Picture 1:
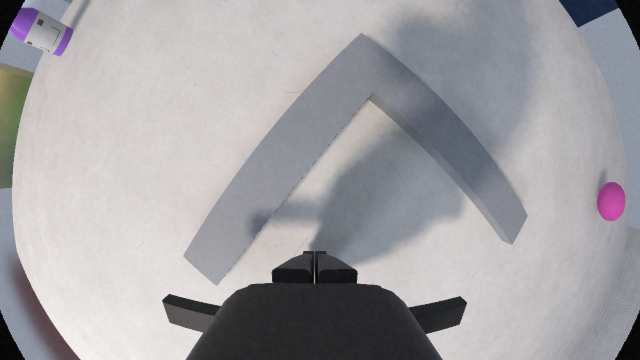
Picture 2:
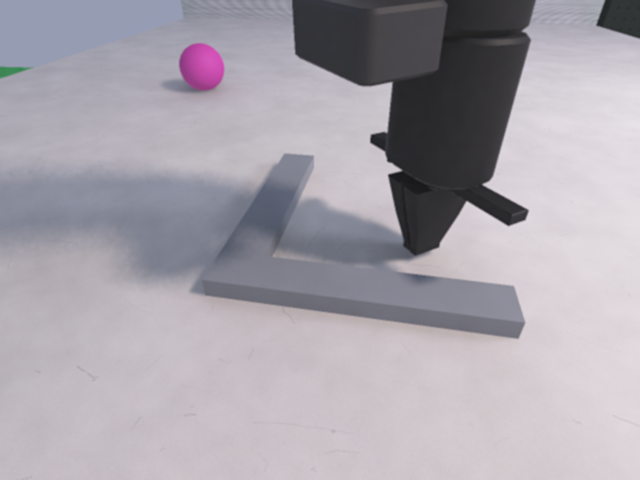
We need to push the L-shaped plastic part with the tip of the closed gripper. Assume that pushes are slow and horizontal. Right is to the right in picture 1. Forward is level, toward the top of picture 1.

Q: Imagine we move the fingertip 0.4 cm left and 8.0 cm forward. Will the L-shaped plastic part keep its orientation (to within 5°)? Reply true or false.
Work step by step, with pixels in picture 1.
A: The push goes from (314, 266) to (306, 110).
In picture 1, it goes mostly up.
The center of mass is at (384, 160).
The push's line passes left of the center of mass.
Pushing up, left of the center of mass, turns it clockwise.
Answer: false
